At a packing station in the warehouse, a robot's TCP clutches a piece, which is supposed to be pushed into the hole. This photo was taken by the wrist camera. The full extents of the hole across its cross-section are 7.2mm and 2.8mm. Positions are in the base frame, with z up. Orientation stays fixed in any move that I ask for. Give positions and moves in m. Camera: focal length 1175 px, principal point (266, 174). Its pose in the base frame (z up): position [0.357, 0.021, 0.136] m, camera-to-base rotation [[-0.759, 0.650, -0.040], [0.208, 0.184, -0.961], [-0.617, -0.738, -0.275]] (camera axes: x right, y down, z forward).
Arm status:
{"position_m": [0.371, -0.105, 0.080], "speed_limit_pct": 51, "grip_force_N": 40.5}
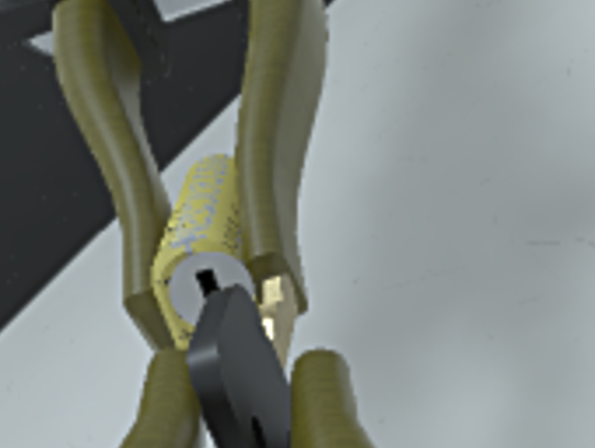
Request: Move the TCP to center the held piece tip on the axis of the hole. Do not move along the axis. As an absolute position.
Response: [0.381, -0.108, 0.084]
